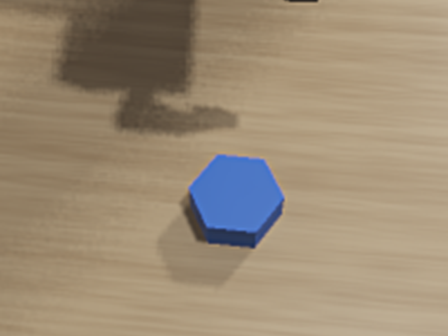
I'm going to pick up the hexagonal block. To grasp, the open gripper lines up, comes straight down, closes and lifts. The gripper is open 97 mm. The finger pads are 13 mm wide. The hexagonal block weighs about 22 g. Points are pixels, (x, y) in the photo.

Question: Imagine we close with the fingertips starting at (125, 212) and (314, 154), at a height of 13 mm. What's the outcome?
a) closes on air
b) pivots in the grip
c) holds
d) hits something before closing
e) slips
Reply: c
